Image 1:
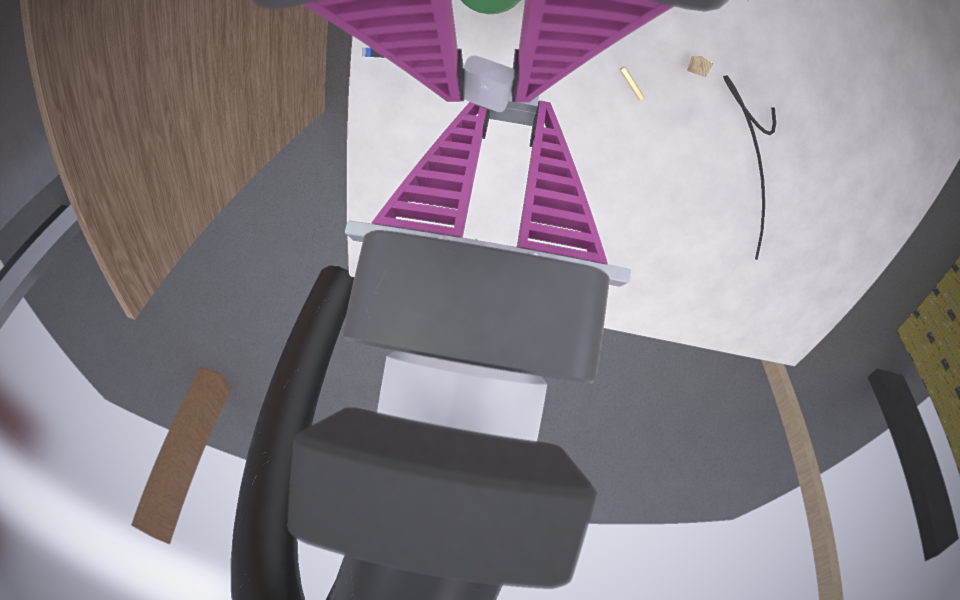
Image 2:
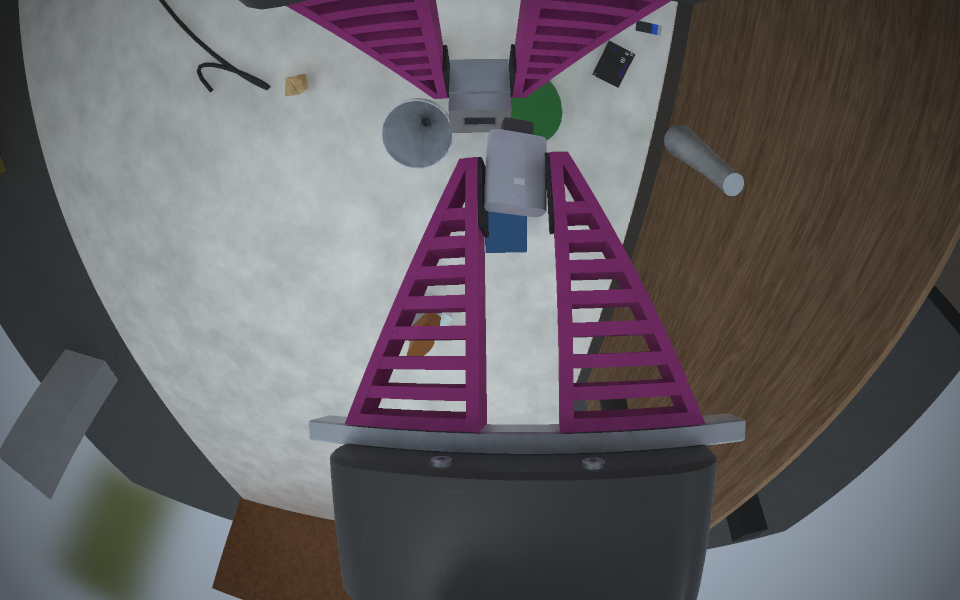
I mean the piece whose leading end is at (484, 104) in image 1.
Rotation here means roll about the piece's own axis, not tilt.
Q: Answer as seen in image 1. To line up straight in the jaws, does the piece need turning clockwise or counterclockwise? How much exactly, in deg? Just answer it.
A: Counterclockwise, 21°

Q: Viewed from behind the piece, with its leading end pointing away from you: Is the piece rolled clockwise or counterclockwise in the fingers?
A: Clockwise

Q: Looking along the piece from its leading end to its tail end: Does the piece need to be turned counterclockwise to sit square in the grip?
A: No

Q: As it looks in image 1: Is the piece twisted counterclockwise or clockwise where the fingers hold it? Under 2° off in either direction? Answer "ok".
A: Clockwise
